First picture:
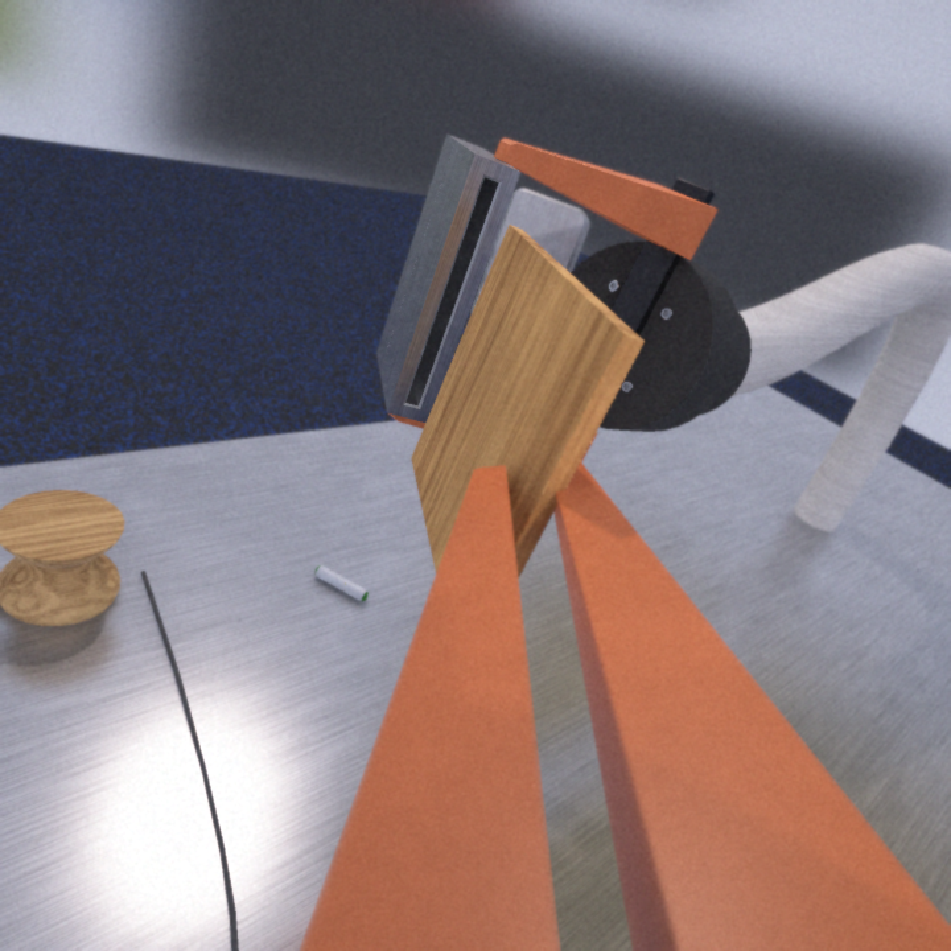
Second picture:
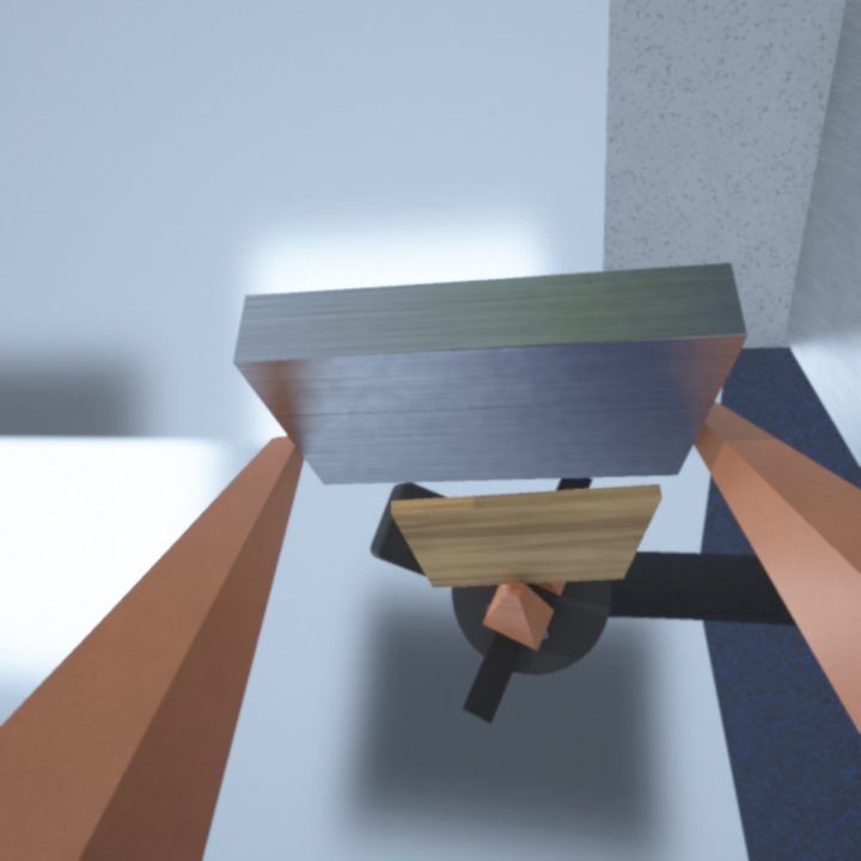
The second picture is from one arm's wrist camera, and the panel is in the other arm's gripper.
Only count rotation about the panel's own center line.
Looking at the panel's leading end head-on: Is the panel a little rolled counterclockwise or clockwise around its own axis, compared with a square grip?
counterclockwise
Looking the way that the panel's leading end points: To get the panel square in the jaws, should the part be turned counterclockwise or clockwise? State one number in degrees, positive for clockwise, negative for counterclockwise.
-28
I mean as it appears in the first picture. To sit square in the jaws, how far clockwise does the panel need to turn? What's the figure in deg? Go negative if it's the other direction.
-28
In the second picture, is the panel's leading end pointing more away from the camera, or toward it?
toward
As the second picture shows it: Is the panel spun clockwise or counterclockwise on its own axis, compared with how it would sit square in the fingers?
counterclockwise
